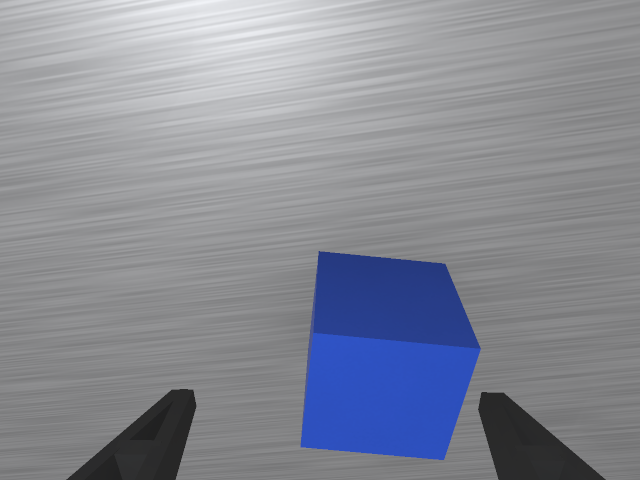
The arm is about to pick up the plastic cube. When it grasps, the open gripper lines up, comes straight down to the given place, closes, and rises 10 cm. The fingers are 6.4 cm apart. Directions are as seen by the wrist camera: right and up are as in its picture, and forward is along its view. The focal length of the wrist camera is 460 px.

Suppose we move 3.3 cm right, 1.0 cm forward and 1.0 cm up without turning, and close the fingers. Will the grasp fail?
Yes

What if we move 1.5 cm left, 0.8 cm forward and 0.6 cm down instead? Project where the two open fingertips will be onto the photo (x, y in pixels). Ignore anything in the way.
(142, 412) and (406, 415)

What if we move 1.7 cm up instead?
(194, 322) and (479, 324)

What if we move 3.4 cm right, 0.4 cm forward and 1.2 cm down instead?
(345, 442) and (621, 446)
